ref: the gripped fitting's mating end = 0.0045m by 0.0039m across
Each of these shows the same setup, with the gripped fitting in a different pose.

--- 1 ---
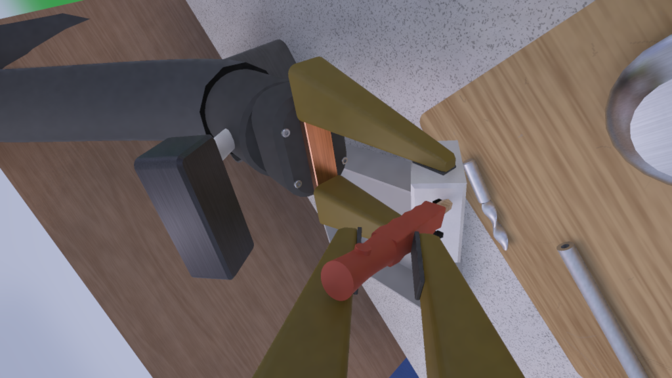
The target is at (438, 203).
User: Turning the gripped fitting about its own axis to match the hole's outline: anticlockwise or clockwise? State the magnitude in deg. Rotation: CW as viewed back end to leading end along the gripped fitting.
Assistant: Anticlockwise, 9.1 deg

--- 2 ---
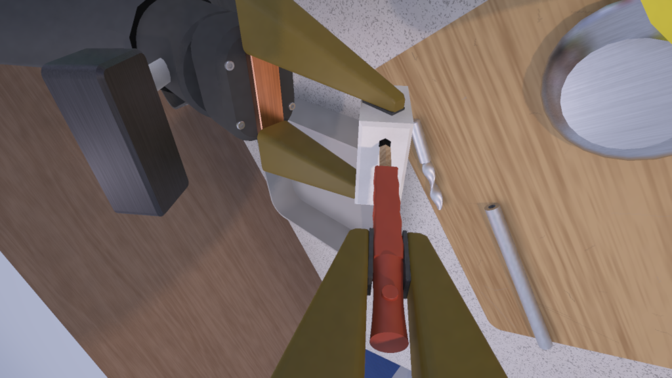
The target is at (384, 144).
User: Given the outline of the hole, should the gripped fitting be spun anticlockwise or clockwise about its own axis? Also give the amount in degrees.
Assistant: 0.0 deg

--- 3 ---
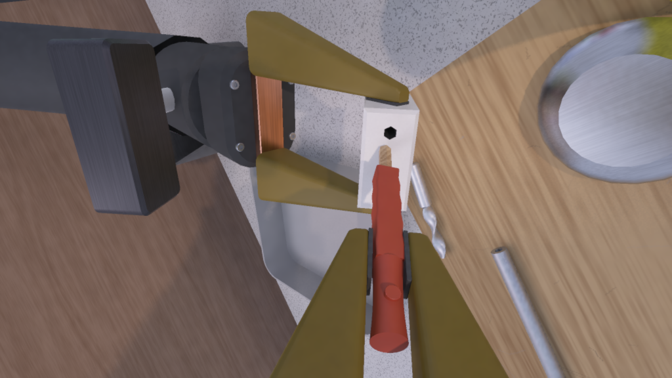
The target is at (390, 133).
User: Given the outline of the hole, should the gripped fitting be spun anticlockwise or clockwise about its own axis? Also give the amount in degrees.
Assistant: Anticlockwise, 8.6 deg

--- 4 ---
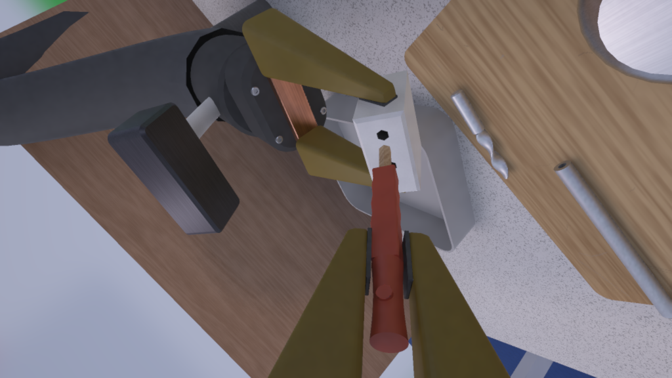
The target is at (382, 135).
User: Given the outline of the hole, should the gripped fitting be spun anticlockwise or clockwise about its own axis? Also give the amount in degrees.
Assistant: Anticlockwise, 0.2 deg

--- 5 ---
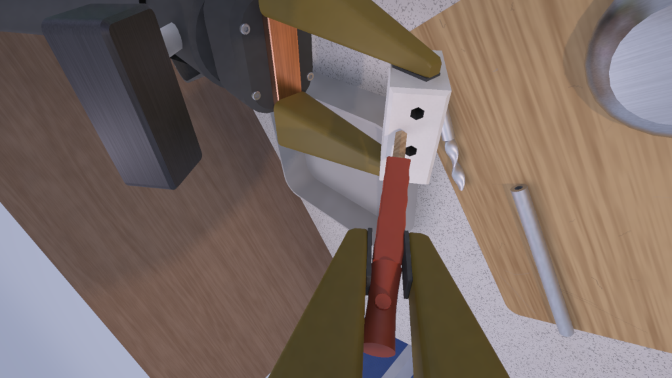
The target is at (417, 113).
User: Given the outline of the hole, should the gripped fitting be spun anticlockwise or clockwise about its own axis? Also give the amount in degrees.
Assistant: 0.0 deg

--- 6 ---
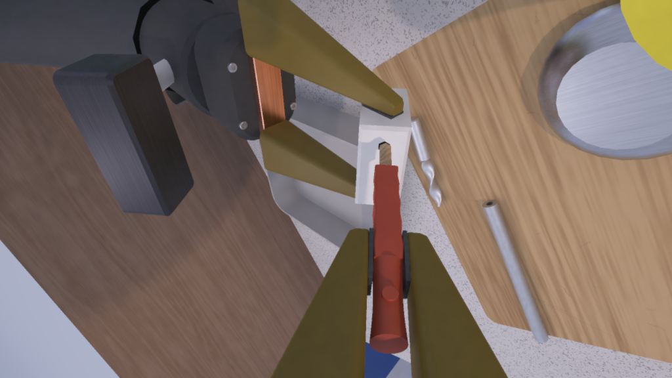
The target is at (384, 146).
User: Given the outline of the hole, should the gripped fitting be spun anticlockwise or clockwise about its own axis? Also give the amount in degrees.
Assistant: Anticlockwise, 0.4 deg

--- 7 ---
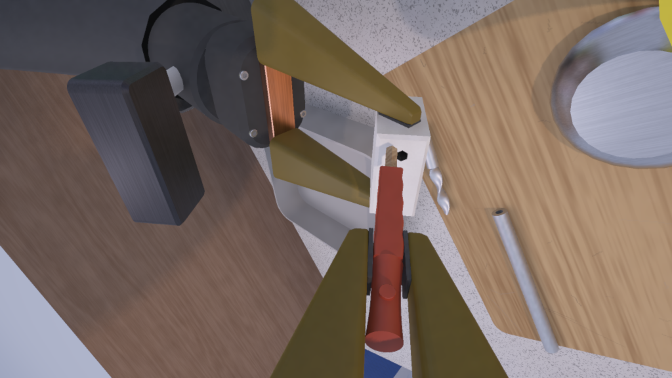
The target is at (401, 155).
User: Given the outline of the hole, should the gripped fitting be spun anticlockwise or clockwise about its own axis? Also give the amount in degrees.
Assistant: 0.0 deg

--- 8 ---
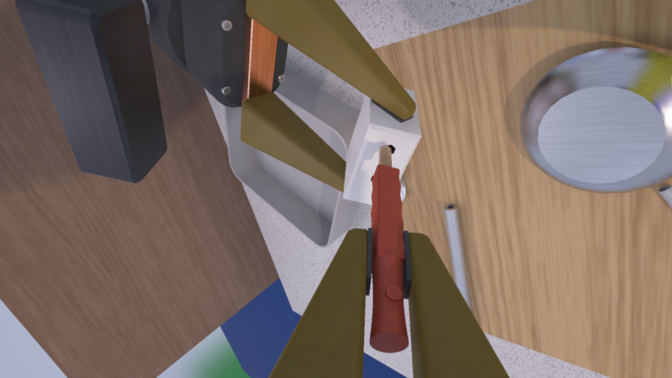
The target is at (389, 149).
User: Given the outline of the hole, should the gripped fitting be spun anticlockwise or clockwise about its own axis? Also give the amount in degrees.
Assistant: Clockwise, 0.9 deg
